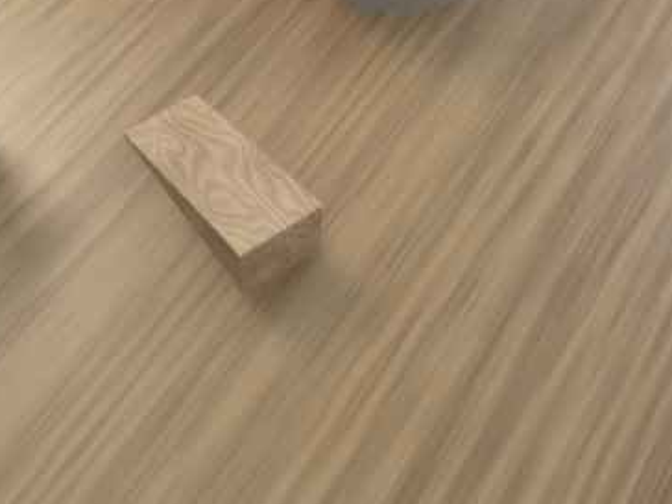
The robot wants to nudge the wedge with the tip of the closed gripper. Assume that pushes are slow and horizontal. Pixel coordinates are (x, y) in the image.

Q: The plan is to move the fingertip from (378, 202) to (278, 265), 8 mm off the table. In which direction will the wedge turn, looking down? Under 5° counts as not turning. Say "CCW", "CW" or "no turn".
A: CW
